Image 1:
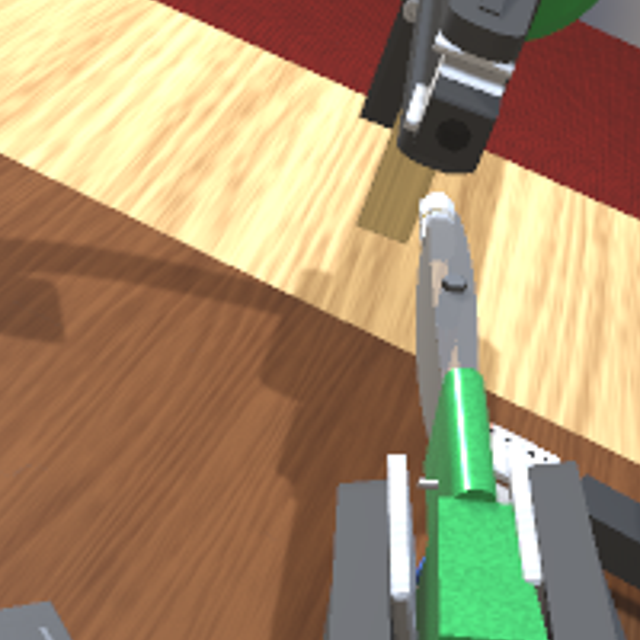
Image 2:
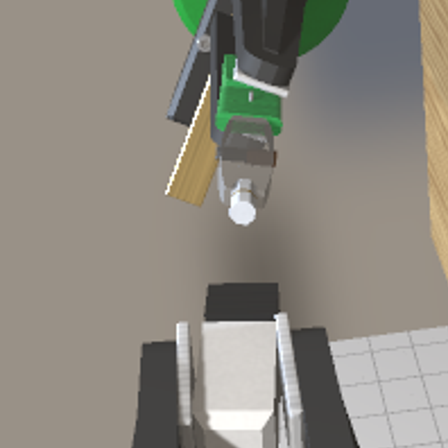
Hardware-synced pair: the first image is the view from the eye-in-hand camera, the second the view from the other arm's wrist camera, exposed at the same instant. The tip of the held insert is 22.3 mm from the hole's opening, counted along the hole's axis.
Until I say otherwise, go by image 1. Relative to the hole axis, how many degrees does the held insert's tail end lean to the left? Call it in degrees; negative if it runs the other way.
-9
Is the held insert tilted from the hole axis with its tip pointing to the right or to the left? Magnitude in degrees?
9° left
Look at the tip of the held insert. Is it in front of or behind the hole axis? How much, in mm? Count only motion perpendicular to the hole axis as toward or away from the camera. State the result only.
1.5 mm in front
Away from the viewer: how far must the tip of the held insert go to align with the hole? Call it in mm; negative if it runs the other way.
1.5
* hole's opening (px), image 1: (453, 135)
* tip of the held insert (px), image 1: (436, 207)
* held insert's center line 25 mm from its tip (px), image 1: (446, 331)
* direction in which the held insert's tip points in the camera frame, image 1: [-0.09, -0.41, 0.91]
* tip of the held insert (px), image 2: (242, 213)
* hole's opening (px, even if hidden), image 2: (245, 309)
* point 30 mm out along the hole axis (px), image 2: (255, 185)
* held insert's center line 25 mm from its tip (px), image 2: (246, 152)
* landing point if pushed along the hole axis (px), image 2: (233, 309)
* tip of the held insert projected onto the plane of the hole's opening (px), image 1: (457, 125)
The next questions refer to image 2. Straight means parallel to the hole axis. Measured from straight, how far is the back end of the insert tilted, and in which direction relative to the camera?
9°, away from the camera
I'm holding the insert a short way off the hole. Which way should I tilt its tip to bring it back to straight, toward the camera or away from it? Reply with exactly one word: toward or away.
away
